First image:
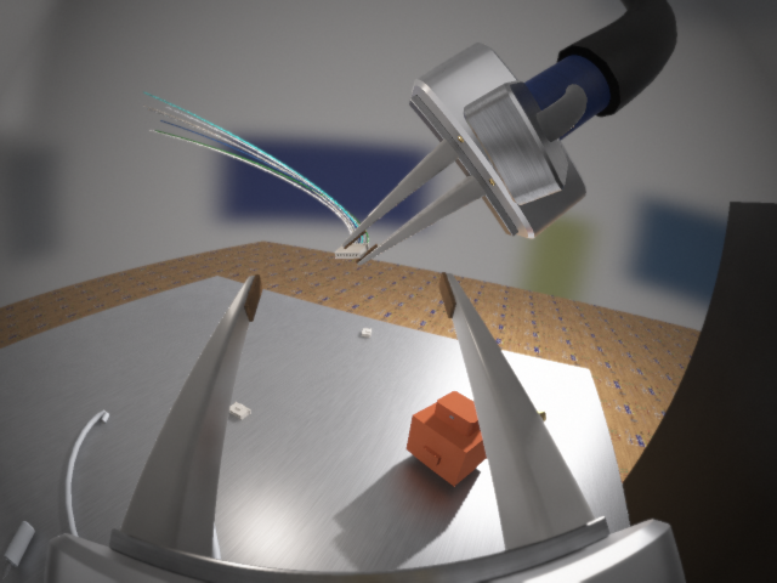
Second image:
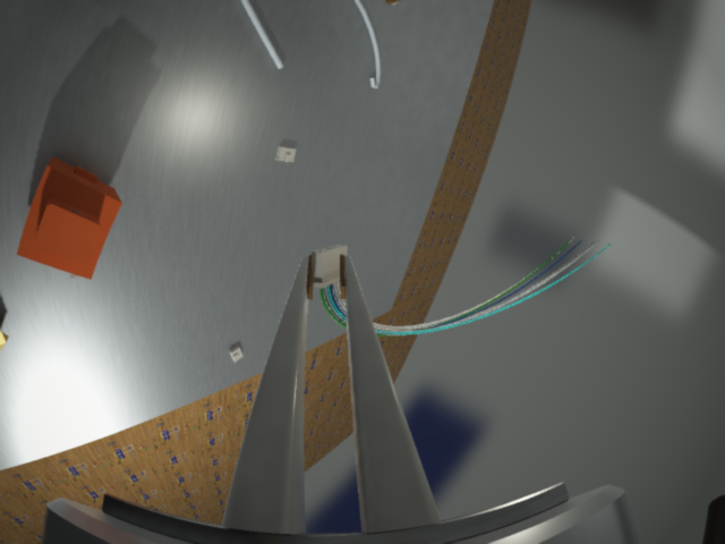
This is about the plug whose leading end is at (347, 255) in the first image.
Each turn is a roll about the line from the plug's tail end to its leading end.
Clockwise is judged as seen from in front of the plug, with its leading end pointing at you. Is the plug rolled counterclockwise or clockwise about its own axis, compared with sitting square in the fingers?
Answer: Clockwise
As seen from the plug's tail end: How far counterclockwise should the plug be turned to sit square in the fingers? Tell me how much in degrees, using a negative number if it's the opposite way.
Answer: -31
